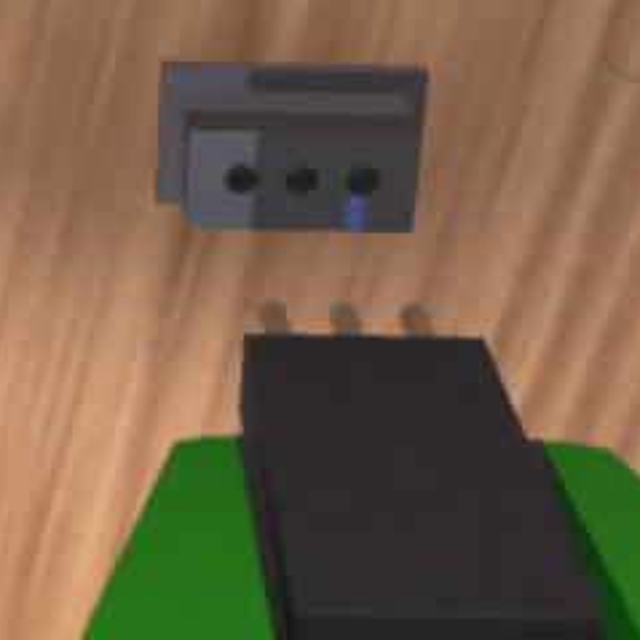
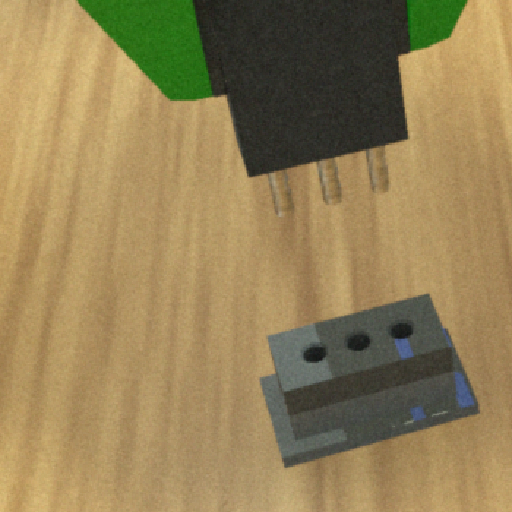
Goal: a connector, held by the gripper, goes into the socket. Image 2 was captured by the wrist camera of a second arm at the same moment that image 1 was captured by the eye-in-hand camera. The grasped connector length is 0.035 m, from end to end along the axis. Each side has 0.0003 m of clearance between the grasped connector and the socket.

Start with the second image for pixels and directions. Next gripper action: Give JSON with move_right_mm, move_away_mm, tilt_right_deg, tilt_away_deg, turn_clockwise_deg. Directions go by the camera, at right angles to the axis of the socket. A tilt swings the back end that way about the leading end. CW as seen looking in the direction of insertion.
{"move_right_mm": -0.2, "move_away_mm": 0.0, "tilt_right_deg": 0, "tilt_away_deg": 0, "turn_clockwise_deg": 0}
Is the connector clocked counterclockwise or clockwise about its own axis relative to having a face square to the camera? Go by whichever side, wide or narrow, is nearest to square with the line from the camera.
Counterclockwise
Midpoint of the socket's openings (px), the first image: (302, 182)
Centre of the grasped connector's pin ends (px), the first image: (342, 314)
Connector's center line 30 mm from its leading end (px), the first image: (425, 598)
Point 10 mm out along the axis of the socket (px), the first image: (319, 239)
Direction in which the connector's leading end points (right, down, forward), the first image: [0.00, -0.35, 0.94]
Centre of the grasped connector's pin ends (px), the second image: (333, 199)
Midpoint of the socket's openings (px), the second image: (358, 341)
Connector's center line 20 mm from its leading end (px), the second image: (303, 36)
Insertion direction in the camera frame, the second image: [0.04, 0.68, 0.73]
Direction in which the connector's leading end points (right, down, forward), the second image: [0.04, 0.68, 0.73]
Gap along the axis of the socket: 21.1 mm
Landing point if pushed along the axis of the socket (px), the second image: (359, 340)
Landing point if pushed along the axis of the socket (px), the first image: (304, 182)
